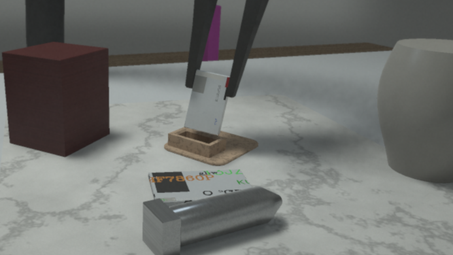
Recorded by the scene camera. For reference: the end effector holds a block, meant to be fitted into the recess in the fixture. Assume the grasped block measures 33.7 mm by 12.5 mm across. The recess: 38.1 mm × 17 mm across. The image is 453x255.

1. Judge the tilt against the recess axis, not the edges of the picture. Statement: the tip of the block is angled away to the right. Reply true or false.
false
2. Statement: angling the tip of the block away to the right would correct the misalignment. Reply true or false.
true
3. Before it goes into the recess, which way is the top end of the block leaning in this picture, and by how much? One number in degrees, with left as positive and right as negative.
-10°
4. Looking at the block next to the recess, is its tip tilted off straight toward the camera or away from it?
Its tip is tilted off toward the camera.
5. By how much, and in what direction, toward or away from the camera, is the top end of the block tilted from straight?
12° away from the camera
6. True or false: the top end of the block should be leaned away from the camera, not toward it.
False
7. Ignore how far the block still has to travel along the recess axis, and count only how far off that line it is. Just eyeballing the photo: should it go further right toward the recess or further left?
It should go further left.
